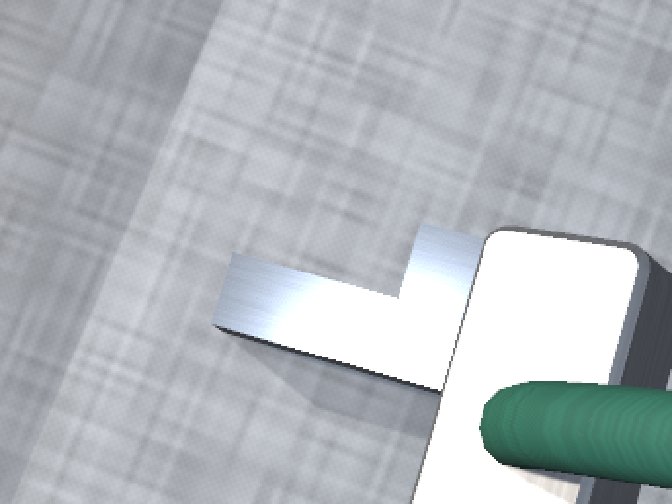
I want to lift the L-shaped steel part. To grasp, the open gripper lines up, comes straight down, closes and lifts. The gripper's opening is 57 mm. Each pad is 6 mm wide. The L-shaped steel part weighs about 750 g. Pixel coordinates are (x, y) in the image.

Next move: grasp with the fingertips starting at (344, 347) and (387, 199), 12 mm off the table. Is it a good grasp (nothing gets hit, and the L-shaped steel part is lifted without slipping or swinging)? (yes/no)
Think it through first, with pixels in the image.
Way in: a finger hits the L-shaped steel part at (333, 340).
Answer: no
